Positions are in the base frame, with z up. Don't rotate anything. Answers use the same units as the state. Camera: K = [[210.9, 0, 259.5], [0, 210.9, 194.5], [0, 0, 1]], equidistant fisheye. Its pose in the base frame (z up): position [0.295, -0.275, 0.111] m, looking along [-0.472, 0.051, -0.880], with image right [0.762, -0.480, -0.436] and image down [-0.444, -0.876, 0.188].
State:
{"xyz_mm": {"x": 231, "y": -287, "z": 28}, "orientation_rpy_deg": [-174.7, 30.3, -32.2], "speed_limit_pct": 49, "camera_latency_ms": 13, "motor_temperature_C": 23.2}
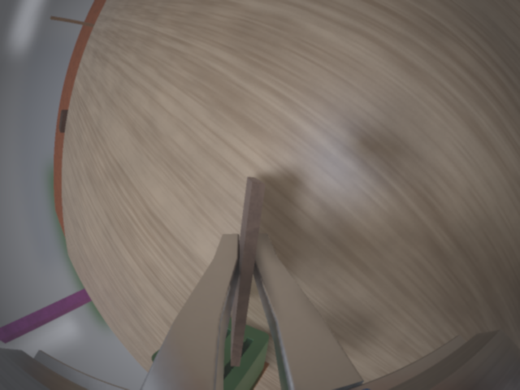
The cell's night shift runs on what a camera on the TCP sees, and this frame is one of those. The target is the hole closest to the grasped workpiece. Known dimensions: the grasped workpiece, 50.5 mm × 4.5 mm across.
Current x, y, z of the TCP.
{"x": 231, "y": -287, "z": 28}
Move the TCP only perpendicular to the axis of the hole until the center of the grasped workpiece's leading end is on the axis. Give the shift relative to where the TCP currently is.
{"x": -1, "y": 1, "z": 0}
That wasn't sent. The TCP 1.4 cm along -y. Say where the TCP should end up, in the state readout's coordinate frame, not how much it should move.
{"x": 231, "y": -301, "z": 28}
